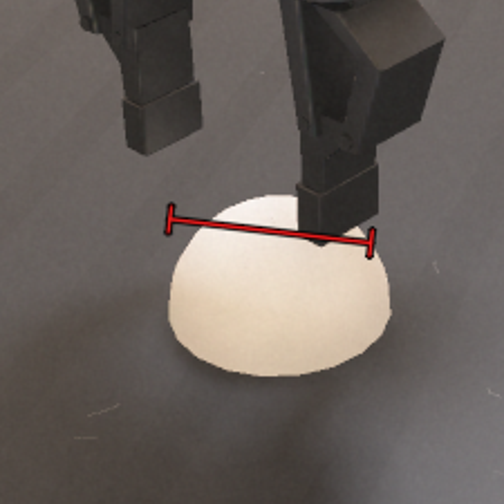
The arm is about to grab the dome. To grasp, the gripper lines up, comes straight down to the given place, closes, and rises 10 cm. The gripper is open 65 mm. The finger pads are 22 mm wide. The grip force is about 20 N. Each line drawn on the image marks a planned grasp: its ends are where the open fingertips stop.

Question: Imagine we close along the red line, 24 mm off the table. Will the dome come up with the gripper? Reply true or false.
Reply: false
